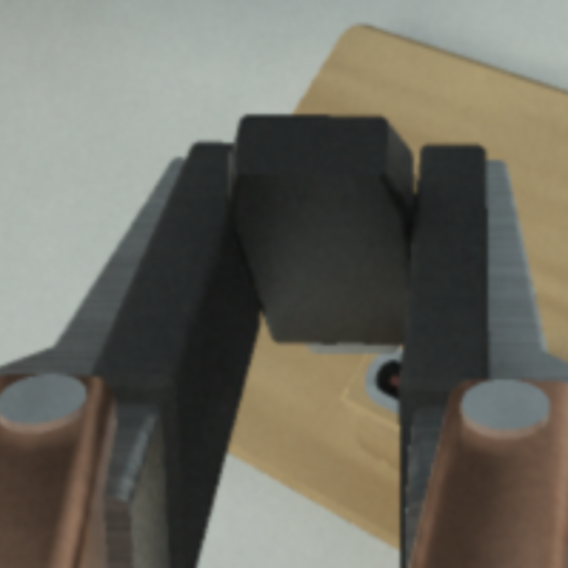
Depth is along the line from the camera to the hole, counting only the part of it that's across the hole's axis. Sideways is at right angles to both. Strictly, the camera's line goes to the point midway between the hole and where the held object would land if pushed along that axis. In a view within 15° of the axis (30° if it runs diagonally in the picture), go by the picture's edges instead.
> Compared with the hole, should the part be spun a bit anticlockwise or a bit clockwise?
clockwise
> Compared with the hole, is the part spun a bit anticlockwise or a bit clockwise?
anticlockwise
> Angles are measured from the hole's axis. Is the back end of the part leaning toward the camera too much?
Yes
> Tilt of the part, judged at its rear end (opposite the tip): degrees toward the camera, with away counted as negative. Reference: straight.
19°
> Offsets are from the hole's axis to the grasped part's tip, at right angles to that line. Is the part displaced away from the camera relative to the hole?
Yes
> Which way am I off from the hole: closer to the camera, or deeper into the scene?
Deeper into the scene.
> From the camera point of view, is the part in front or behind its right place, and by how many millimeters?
Behind, 2 mm
